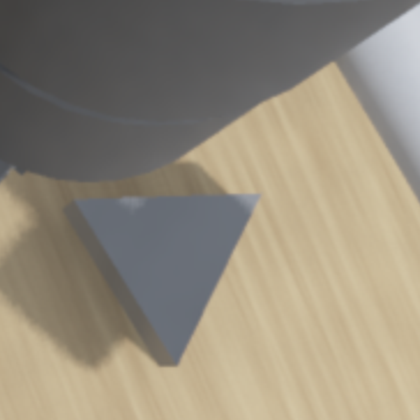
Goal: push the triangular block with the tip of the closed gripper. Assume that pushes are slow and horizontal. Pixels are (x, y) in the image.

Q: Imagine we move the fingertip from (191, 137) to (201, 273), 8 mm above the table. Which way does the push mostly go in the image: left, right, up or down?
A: down

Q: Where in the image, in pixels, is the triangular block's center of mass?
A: (161, 256)

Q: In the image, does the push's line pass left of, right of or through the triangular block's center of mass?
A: Right of it

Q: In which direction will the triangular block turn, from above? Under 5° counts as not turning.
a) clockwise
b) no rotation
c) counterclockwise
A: a
